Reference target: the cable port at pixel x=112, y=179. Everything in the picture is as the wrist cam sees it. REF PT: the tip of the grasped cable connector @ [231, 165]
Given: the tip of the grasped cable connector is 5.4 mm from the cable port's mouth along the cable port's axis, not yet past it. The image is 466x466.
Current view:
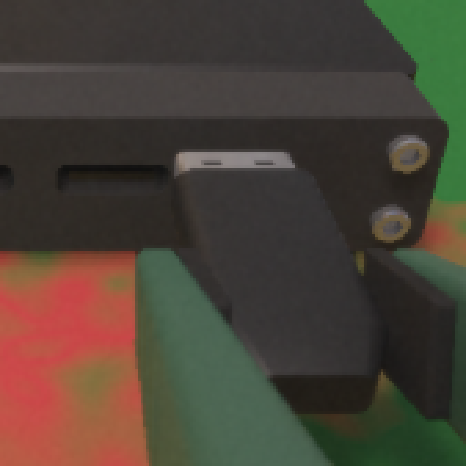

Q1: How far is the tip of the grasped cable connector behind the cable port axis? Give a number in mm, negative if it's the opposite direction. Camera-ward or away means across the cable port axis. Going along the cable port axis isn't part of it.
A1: -1.7

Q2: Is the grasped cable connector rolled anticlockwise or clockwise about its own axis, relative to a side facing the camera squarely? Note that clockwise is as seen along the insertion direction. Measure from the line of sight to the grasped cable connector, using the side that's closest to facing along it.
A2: clockwise

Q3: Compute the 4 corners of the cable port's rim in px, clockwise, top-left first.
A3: [56, 164], [170, 164], [167, 194], [56, 194]

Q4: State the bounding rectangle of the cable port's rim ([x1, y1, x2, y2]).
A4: [56, 164, 170, 194]

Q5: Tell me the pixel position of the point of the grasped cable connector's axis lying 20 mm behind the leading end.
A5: [267, 264]

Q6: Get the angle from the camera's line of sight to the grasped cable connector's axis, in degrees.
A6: 35.9

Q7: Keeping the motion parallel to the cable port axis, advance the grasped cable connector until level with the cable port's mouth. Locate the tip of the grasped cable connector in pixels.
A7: [223, 143]

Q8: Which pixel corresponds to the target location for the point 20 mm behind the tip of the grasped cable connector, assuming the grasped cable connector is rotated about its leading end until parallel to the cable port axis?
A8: [267, 264]
